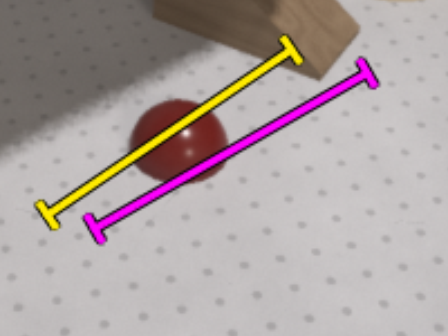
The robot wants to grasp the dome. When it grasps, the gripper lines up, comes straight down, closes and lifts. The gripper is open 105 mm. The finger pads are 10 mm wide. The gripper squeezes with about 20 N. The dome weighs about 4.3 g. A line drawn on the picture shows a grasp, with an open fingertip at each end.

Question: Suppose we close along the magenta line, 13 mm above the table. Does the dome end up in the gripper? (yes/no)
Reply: no
